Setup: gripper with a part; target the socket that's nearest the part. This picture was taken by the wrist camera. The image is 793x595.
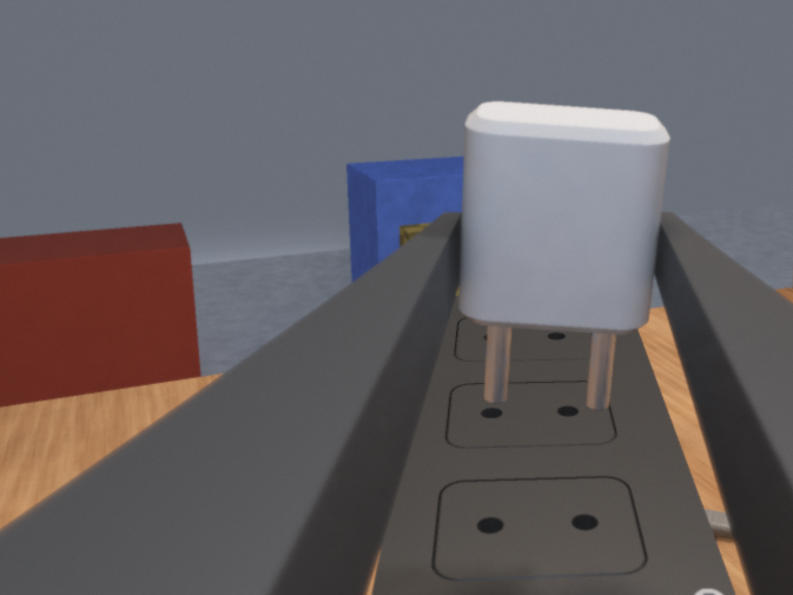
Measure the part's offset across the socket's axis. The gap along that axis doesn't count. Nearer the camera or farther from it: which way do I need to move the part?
Farther from it.

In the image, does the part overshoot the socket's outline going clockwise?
Yes.

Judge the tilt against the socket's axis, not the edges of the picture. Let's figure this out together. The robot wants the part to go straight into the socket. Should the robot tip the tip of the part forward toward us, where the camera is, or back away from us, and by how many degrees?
Forward toward us, 3 degrees.

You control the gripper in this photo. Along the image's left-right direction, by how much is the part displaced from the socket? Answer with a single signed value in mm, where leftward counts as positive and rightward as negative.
-1.6 mm

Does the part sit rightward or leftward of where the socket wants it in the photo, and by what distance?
Rightward, 1.6 mm

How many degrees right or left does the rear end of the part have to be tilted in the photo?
4° left.

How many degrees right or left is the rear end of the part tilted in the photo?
4° right.

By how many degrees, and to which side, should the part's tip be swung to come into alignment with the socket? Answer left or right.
4 degrees, right
